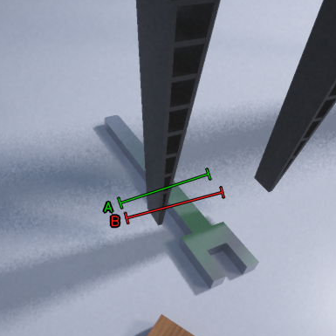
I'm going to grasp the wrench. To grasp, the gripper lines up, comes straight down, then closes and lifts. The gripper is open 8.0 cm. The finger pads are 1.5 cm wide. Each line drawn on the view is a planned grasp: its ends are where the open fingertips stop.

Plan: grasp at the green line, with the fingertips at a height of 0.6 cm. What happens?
It's held firmly, and lifts cleanly.
